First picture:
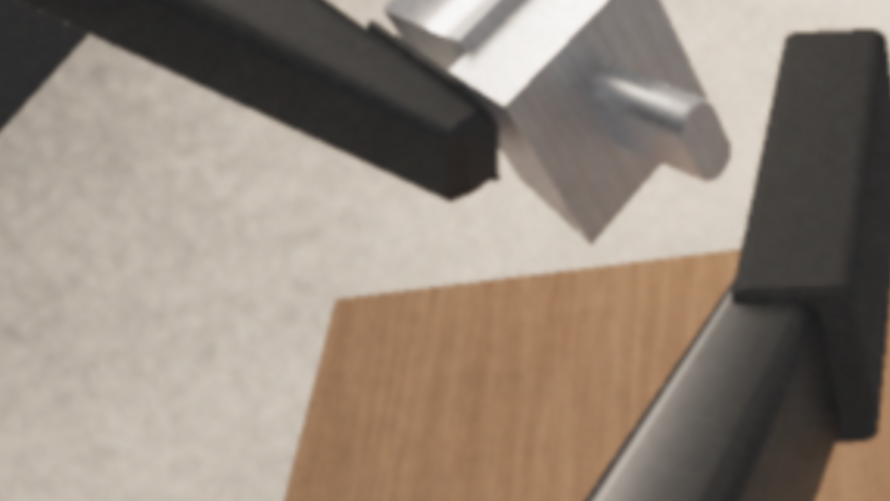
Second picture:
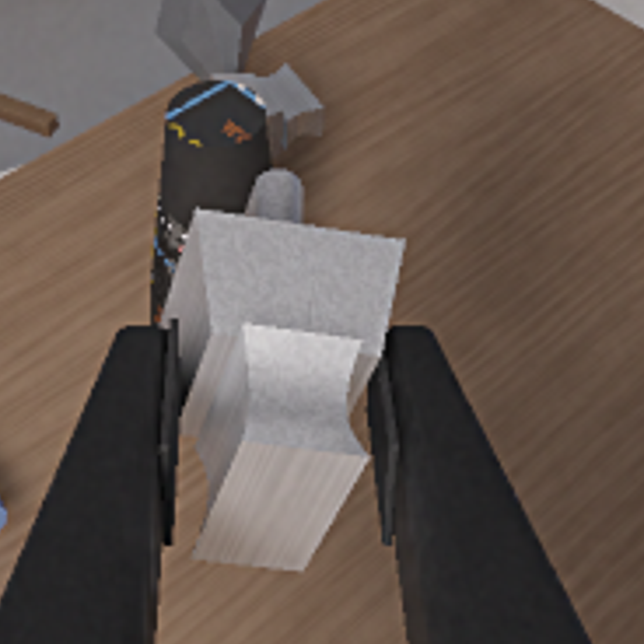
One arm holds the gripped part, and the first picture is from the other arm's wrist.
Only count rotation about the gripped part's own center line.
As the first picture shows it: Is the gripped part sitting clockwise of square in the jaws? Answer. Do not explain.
No
